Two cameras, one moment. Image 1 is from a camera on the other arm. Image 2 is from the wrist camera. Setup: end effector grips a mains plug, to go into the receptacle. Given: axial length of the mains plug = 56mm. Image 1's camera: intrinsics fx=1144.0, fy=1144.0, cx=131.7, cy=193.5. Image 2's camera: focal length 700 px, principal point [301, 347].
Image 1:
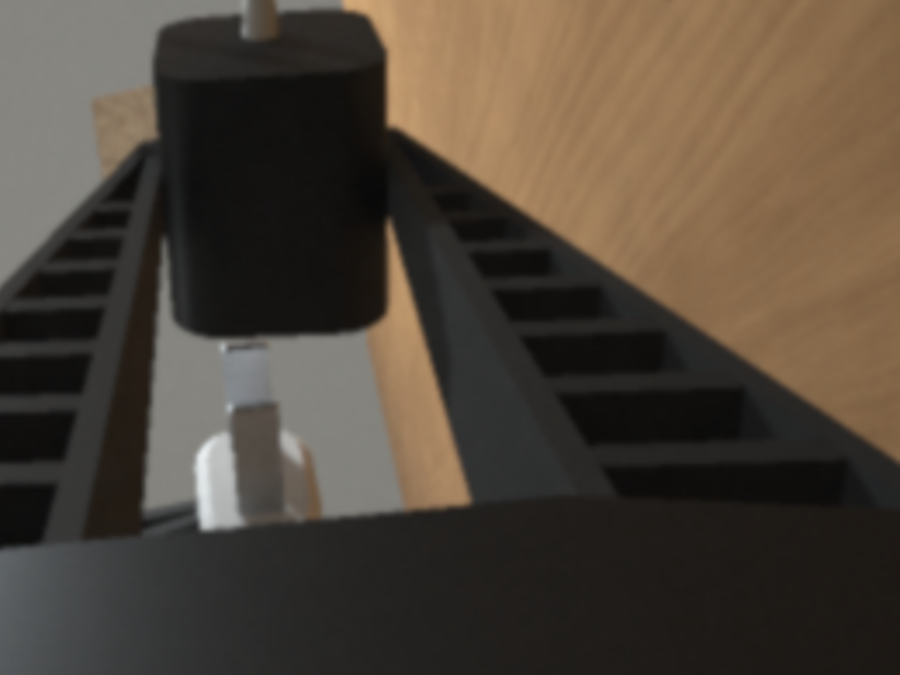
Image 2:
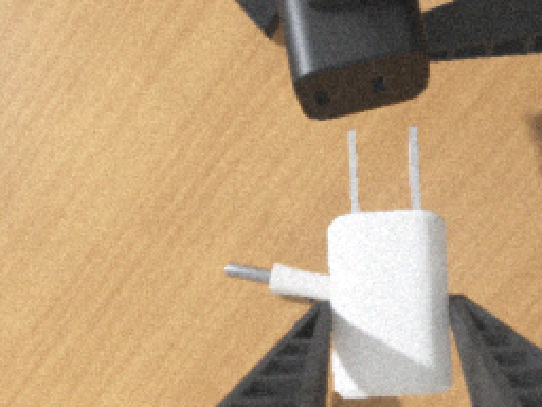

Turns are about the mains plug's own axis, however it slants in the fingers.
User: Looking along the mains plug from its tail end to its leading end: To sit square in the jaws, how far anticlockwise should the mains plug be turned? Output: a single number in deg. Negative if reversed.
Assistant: 0
